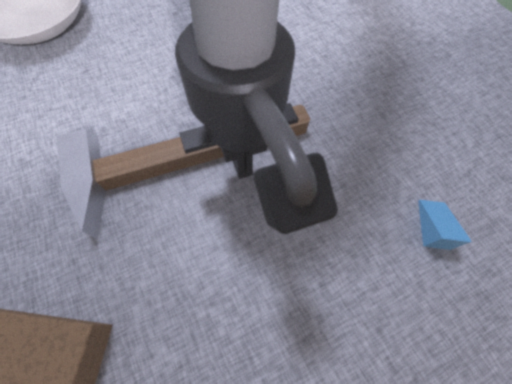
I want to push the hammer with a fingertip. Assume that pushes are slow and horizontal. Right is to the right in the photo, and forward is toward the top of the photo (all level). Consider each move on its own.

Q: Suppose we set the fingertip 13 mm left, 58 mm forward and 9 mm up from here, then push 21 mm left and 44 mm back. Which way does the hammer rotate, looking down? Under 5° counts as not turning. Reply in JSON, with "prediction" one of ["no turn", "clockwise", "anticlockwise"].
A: {"prediction": "clockwise"}

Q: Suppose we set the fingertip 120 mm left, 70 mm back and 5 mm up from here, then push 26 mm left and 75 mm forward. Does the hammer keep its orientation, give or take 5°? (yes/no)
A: yes

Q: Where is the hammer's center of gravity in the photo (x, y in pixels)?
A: [99, 171]

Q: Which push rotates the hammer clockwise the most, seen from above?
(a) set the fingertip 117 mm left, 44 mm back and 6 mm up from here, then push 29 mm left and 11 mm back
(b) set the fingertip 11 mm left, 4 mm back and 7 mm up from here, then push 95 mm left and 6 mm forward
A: (a)

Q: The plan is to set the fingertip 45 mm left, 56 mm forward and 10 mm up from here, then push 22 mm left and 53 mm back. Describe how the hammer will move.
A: It slides, and turns clockwise by about 20° (seen from above).

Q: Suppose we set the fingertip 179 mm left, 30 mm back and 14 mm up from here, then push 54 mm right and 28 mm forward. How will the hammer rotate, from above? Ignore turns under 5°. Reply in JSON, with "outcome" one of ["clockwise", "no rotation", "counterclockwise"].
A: {"outcome": "no rotation"}
